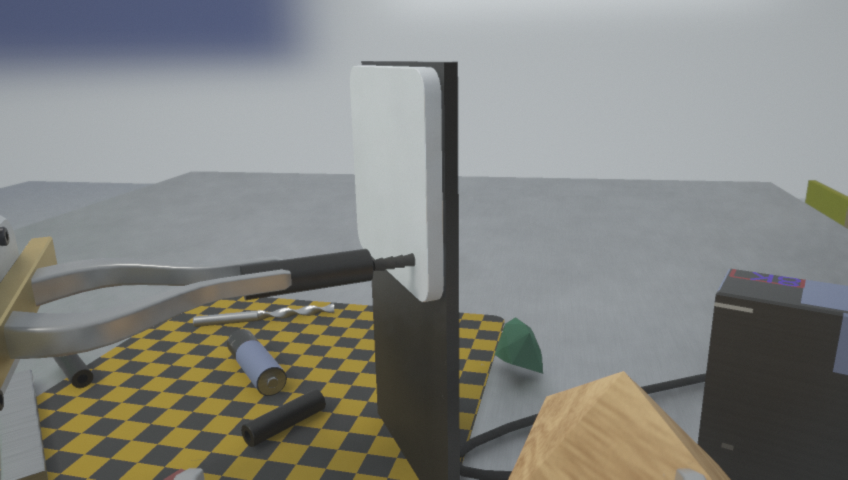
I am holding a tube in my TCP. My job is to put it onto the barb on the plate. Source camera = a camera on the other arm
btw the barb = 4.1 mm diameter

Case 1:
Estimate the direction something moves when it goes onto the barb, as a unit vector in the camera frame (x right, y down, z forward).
[0.92, -0.13, 0.36]
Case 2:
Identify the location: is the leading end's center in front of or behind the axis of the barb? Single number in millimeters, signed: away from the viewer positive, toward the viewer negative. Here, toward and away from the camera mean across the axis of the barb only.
-1.2
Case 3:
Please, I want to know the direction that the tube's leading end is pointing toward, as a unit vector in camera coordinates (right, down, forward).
[0.92, -0.13, 0.36]
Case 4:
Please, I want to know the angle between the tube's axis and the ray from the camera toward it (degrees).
74.4
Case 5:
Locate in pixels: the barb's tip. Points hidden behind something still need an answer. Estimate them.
(373, 265)
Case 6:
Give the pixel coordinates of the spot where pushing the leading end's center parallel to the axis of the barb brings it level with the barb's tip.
(374, 263)
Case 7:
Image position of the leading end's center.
(368, 264)
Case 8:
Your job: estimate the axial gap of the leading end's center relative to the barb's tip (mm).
1.7
